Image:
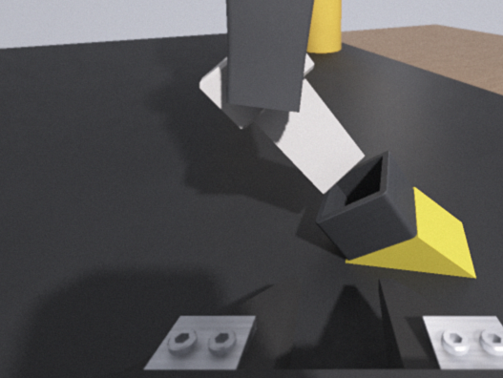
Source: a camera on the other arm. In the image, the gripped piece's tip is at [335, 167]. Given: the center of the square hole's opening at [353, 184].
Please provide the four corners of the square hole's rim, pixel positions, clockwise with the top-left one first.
[333, 179], [382, 155], [379, 190], [321, 216]
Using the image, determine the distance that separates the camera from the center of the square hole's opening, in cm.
12.9 cm
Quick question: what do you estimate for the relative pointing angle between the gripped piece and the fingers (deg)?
47
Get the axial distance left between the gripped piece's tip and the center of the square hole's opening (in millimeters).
5.9
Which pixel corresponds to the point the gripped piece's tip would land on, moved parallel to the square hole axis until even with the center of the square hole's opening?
[342, 177]
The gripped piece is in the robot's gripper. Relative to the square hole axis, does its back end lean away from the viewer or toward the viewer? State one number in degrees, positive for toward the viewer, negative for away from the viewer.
+7
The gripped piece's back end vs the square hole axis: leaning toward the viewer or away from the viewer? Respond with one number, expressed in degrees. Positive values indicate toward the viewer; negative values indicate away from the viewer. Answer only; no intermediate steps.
+7
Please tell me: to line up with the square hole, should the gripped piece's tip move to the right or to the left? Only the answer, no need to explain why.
Right
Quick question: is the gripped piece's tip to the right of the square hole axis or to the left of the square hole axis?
Left
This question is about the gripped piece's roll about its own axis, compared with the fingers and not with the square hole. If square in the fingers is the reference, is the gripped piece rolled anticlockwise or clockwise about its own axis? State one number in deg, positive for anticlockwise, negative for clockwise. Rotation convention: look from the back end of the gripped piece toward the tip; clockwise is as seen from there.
+9
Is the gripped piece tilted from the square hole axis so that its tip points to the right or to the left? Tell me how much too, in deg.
4° right
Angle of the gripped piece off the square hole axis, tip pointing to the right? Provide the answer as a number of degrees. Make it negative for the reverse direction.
+4
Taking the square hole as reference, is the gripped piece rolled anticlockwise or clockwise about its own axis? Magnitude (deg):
32° anticlockwise
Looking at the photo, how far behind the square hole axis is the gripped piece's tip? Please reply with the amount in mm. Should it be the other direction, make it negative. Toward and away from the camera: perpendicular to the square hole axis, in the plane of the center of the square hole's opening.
+13.4
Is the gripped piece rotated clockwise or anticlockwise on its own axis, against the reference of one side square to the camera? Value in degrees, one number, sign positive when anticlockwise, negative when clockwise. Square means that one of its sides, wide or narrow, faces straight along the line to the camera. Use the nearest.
+4
